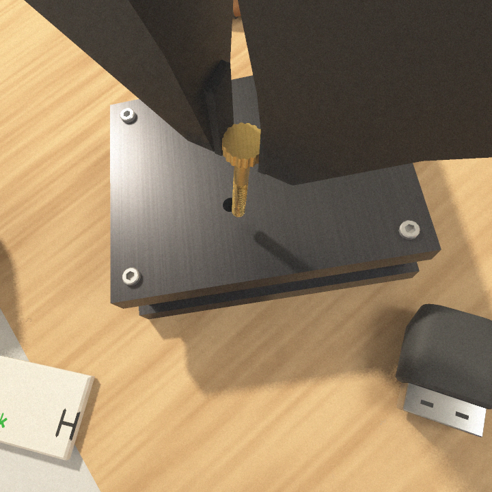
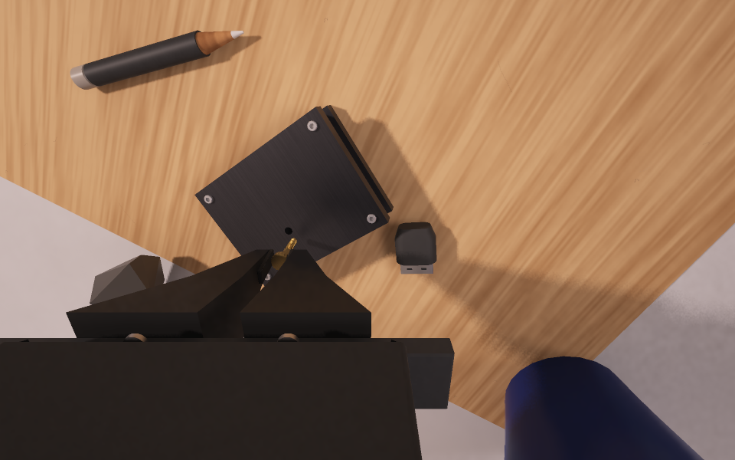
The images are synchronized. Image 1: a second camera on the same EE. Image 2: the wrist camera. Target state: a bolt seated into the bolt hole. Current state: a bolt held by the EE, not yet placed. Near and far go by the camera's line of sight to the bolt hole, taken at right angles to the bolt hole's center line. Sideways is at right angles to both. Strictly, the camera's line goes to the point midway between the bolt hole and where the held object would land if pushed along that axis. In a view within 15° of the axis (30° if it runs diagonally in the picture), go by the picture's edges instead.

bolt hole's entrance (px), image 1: (230, 204)
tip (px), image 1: (238, 211)
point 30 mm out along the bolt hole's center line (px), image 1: (199, 128)
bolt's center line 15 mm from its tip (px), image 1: (241, 177)
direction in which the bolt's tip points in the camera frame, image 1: [-0.05, 0.35, 0.94]
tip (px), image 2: (293, 241)
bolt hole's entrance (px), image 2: (288, 230)
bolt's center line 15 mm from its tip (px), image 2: (286, 252)
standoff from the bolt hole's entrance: 5.1 mm
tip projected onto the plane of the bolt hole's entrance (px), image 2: (297, 236)
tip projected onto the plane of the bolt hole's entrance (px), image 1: (241, 220)
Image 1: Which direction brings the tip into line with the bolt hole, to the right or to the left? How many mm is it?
left, 1.2 mm
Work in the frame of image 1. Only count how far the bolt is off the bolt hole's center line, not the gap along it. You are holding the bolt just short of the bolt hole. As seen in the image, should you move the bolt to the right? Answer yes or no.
No
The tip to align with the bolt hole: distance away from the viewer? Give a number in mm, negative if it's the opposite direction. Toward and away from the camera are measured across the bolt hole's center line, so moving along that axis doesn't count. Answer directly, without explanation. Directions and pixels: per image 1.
+5.1
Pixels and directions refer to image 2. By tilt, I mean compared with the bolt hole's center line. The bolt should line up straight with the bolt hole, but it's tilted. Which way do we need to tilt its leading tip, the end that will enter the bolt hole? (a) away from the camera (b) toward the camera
b
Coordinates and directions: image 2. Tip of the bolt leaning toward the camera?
No
